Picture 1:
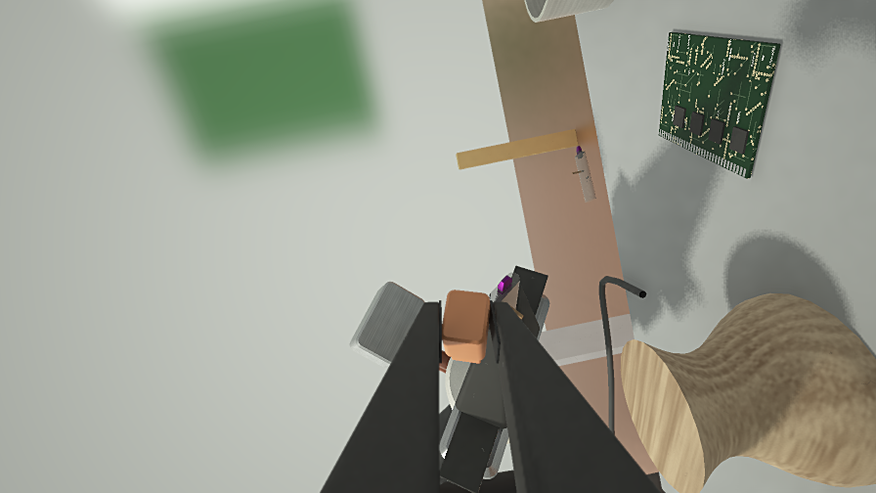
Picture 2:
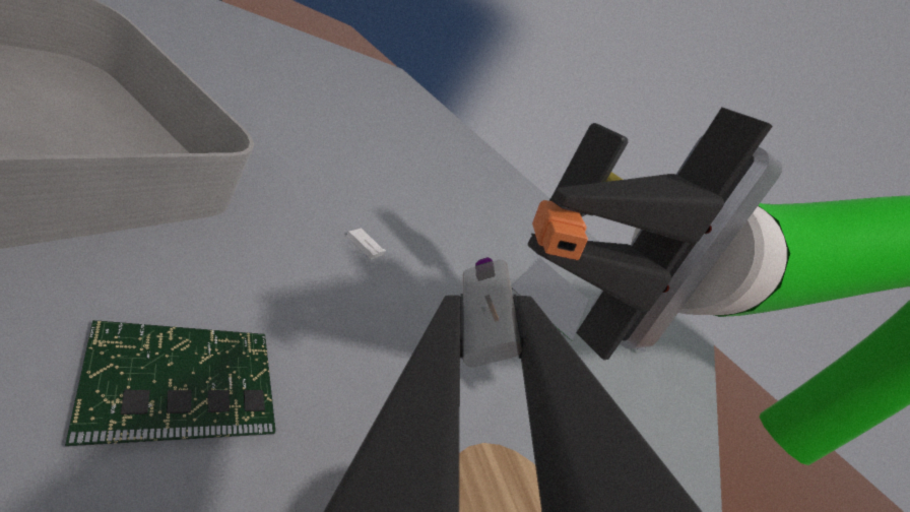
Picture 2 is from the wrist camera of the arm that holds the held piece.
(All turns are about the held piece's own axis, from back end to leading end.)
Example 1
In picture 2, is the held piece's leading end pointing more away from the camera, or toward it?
Away
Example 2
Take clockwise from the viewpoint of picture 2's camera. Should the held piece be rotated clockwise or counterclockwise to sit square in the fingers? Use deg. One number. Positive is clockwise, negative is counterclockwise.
20
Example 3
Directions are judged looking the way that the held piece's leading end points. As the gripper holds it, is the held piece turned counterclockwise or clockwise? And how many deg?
Counterclockwise, 20°
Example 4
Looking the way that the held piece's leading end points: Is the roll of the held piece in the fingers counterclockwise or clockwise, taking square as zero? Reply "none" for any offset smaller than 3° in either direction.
Counterclockwise
